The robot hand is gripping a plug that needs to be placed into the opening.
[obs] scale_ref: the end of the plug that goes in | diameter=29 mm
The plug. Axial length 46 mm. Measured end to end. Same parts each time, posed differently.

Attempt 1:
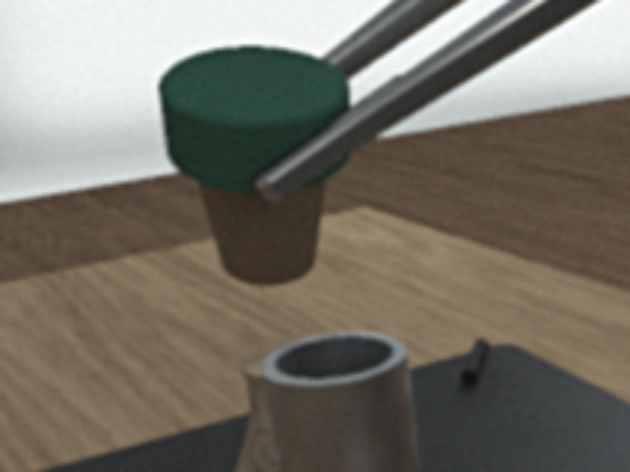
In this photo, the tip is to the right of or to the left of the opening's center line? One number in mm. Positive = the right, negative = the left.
-12
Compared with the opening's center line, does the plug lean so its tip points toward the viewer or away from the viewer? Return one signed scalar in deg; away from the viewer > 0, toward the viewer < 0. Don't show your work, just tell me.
18
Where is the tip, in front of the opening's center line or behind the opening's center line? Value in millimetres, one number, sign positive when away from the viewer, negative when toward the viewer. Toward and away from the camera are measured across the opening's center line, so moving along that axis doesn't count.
4

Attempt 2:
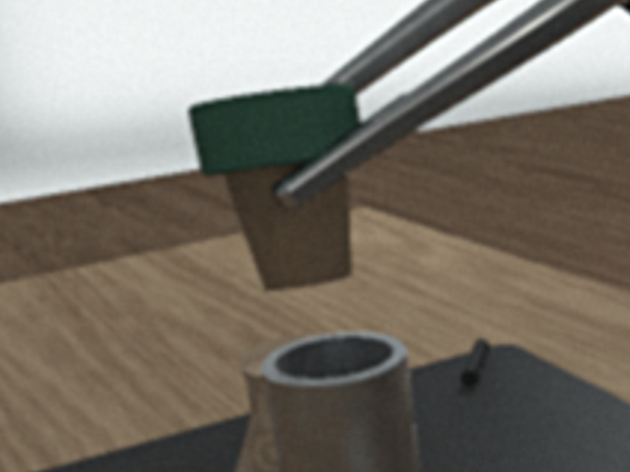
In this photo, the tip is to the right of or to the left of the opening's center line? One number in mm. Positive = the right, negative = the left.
-4
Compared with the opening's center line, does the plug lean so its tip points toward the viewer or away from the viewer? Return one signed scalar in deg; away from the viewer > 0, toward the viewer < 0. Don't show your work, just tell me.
-10
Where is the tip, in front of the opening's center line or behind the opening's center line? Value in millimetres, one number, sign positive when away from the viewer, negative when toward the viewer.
10

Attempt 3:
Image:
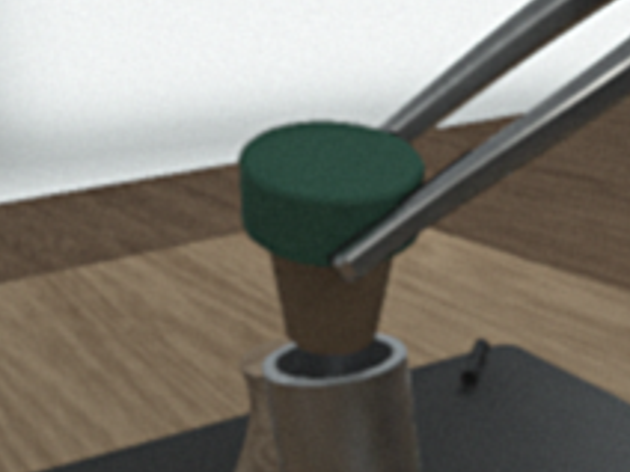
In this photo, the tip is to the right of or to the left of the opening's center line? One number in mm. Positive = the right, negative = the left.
0
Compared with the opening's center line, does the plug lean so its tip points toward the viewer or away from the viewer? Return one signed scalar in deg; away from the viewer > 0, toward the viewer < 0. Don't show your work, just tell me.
16
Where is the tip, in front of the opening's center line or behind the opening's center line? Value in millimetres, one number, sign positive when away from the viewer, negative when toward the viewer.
-3

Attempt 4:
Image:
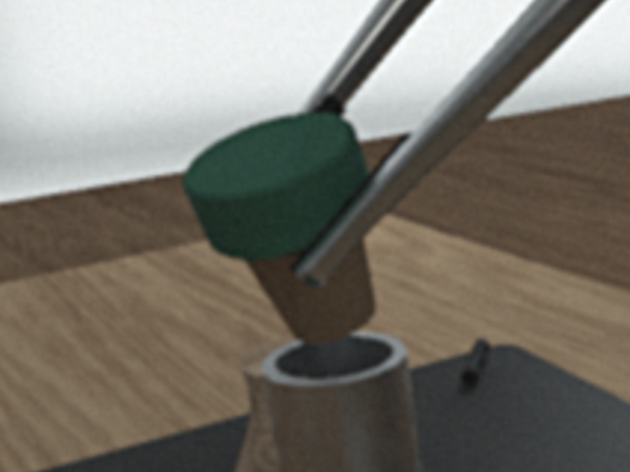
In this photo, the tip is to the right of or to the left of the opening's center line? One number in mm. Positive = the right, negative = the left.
1
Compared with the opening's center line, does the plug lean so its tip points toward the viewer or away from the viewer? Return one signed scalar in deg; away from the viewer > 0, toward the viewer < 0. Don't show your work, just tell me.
12
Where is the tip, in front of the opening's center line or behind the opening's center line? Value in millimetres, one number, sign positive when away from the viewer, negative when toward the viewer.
3

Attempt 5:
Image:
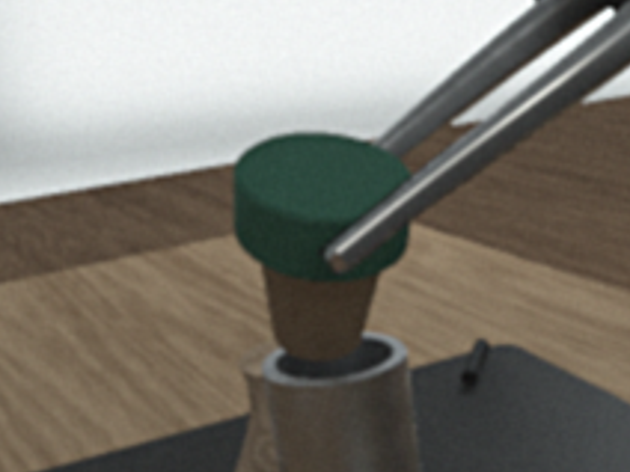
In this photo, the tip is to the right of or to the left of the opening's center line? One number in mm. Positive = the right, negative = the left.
-3
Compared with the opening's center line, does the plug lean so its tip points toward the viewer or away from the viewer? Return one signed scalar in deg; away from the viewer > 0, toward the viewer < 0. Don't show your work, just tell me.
19
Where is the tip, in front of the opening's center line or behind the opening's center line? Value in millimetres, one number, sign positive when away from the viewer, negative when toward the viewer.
5

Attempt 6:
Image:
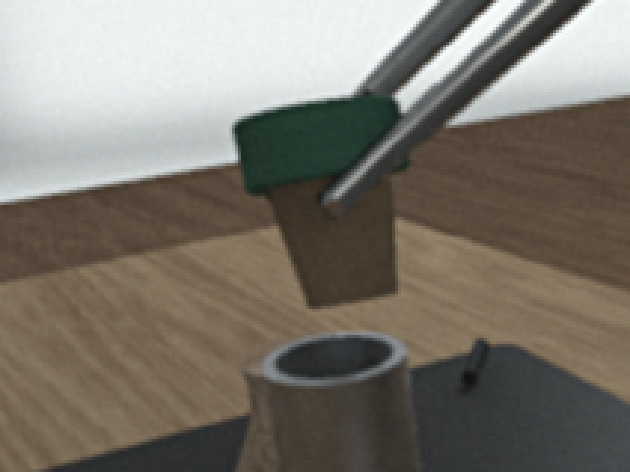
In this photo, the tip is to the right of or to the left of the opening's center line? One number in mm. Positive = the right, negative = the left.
7
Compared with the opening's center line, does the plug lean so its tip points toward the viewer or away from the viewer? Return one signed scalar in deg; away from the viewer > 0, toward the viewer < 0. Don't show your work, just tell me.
-15

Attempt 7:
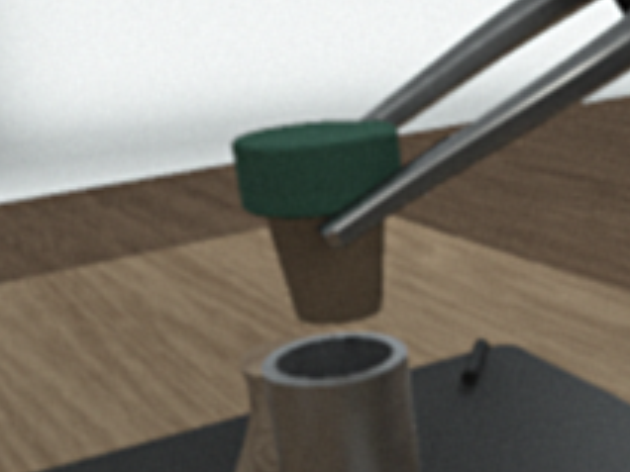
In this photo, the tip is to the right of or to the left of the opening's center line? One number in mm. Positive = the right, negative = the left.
3
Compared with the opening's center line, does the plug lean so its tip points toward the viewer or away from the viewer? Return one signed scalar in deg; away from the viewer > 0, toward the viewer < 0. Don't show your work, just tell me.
0
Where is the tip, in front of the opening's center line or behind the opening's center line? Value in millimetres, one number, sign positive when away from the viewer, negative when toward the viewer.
13

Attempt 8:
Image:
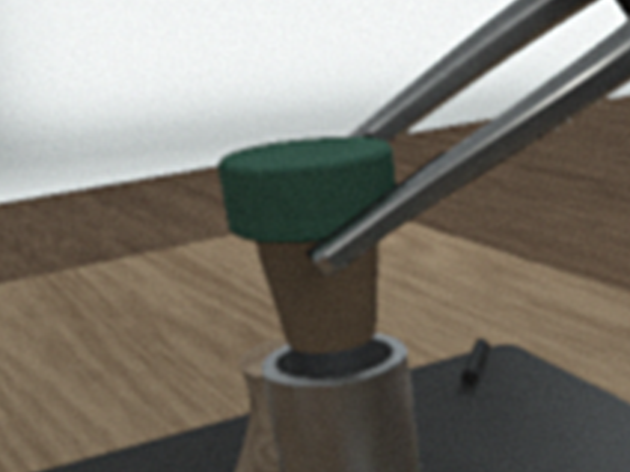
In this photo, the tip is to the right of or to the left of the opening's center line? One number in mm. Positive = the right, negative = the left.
0
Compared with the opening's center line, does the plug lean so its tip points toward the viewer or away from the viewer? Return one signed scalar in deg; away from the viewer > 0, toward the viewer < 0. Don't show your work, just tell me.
0
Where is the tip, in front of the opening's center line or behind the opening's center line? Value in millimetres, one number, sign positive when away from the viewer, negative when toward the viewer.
0
